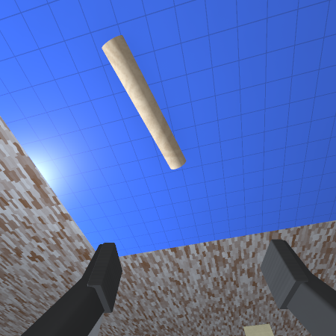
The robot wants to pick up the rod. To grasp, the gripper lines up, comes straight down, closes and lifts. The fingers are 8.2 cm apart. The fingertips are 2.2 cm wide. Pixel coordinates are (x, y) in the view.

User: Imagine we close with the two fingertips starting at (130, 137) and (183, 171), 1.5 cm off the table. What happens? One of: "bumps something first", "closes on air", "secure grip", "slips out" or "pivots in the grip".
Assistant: slips out
